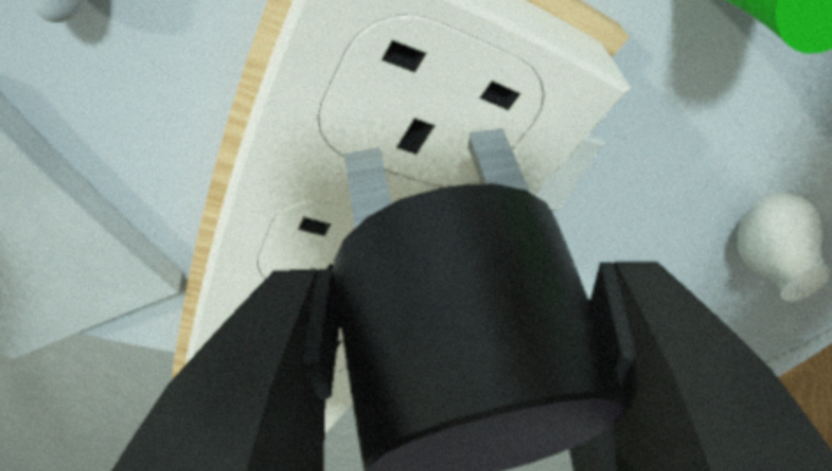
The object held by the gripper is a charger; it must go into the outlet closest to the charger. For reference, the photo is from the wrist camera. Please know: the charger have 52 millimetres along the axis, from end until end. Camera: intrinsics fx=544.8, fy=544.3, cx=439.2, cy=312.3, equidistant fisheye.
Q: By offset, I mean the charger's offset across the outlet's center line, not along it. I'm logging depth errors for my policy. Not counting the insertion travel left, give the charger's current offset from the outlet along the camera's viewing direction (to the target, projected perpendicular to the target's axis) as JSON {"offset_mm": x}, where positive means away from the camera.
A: {"offset_mm": 4.1}

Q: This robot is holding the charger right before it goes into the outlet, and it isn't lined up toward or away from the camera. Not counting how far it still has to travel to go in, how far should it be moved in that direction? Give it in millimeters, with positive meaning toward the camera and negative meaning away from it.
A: +4.1 mm

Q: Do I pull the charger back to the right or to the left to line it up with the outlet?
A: right

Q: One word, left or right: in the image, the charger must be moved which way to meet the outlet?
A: right

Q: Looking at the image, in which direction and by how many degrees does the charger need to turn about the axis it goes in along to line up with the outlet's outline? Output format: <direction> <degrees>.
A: clockwise 30

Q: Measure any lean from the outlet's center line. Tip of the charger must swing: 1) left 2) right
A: 2

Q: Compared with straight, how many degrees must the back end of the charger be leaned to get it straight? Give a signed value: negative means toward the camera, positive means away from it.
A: -6°

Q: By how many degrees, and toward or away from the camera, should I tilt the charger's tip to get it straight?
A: 6 degrees, away from the camera.
